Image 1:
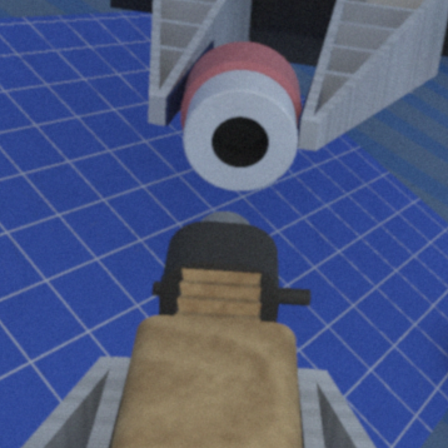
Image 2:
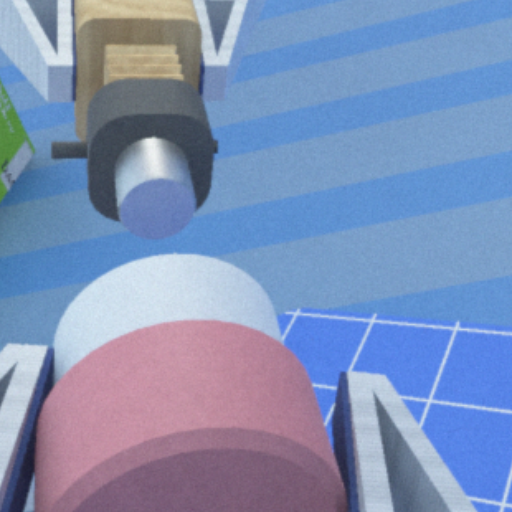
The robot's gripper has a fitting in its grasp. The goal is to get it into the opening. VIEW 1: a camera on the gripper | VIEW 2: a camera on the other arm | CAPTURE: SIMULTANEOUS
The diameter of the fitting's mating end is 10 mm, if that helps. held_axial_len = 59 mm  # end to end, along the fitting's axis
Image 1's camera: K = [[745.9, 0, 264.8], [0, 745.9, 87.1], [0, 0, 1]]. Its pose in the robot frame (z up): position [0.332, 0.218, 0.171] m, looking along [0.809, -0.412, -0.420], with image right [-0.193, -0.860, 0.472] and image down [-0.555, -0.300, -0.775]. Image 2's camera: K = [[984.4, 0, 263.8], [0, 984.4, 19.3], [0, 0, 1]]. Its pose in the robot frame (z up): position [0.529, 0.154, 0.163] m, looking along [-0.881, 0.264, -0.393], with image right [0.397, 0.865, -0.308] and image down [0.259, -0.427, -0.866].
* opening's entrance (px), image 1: (240, 142)
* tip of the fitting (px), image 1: (224, 235)
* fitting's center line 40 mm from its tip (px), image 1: (208, 435)
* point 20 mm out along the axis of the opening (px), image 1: (237, 196)
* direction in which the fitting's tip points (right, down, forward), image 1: [-0.01, -0.40, 0.92]
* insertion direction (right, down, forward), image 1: [-0.01, -0.40, 0.92]
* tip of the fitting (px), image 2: (157, 209)
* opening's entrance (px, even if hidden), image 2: (166, 341)
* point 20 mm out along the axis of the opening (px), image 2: (150, 221)
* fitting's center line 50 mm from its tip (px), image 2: (131, 36)
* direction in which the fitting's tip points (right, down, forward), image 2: [0.19, 0.43, -0.88]
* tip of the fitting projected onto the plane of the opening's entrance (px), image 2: (181, 364)
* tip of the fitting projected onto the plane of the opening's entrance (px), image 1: (230, 156)
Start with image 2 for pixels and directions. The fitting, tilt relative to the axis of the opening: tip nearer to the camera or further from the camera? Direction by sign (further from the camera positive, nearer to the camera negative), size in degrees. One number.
0
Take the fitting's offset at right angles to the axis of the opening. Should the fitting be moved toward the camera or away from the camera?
toward the camera
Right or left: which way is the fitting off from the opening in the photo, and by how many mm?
Right, 1 mm
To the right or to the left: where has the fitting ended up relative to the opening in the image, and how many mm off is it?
To the right, 1 mm
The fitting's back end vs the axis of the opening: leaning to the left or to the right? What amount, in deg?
0°
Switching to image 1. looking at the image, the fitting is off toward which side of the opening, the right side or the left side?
the left side
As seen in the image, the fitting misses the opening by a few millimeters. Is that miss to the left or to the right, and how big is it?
To the left, 2 mm
